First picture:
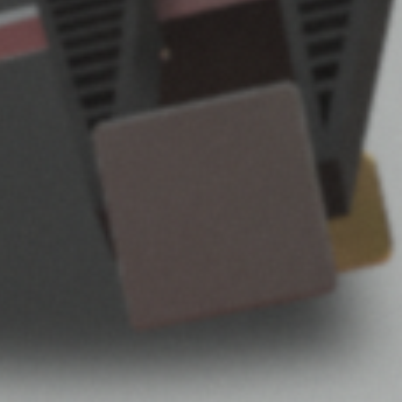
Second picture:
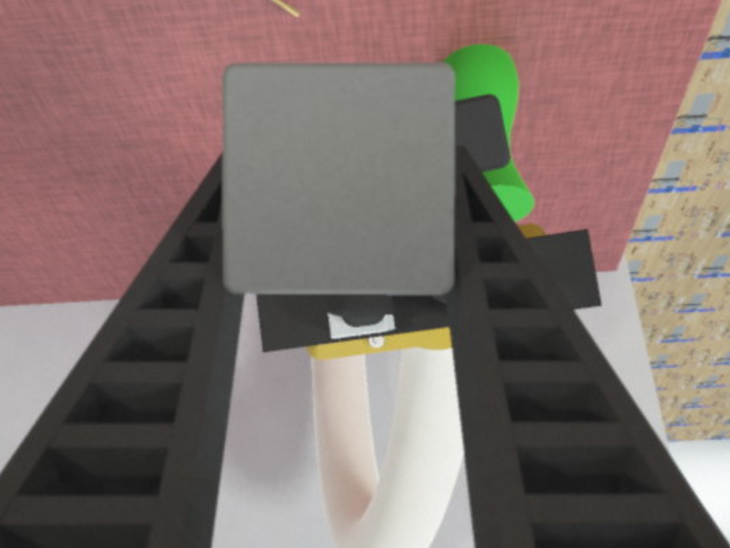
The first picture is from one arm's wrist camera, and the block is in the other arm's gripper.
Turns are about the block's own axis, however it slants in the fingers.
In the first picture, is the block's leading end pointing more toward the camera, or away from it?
Toward
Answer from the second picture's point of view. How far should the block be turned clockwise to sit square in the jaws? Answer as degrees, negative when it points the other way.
0
